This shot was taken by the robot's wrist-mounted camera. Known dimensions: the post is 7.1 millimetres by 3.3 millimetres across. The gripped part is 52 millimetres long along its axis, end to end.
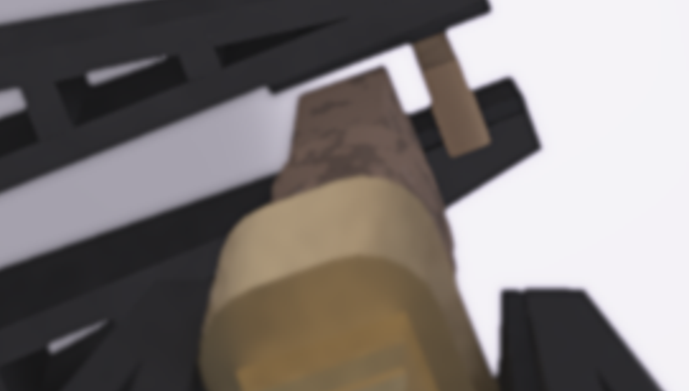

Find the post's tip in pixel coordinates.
(455, 108)
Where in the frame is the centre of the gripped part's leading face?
(367, 142)
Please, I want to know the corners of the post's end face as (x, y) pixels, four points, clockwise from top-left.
(419, 73), (459, 58), (491, 142), (450, 158)
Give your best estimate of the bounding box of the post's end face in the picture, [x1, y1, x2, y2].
[419, 58, 491, 158]
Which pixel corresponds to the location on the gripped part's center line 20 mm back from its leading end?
(363, 264)
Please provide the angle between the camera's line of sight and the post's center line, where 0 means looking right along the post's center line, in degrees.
18
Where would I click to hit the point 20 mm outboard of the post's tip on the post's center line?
(492, 199)
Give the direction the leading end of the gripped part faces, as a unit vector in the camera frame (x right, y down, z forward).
[0.00, -0.19, 0.98]
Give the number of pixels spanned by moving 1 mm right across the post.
13.2
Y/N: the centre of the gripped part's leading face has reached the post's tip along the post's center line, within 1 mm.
Yes
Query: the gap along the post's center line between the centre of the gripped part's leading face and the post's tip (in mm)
1.0
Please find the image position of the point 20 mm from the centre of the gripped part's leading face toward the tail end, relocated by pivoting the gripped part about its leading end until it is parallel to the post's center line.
(386, 241)
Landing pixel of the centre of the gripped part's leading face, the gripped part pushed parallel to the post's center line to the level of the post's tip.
(366, 138)
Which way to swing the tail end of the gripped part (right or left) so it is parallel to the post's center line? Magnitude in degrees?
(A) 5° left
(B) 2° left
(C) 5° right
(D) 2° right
C
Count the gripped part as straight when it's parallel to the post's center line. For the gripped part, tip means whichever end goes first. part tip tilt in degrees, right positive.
5
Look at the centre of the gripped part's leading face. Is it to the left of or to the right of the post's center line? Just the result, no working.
Left
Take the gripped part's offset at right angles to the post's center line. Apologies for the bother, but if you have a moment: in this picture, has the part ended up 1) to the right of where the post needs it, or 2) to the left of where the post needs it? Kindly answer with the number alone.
2
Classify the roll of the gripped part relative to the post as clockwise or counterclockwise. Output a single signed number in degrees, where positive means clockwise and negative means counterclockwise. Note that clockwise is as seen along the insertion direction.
-1
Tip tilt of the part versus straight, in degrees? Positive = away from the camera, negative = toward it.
-3°
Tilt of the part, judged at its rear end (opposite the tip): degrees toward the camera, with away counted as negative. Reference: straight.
-3°
